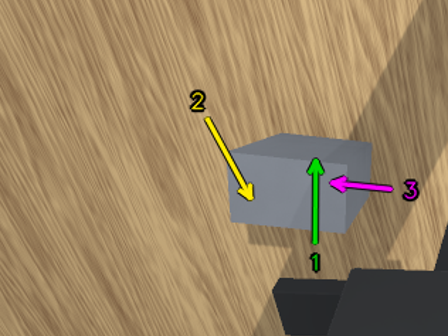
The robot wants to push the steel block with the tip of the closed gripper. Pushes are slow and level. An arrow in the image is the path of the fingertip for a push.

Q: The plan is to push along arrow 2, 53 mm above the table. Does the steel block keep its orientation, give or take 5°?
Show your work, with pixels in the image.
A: The push goes from (207, 119) to (250, 197).
In the image, it goes mostly down.
The center of mass is at (309, 177). Projected to the push's height, it's at (298, 185).
The push's line passes left of the center of mass.
Pushing down, left of the center of mass, turns it counterclockwise.
Answer: No.
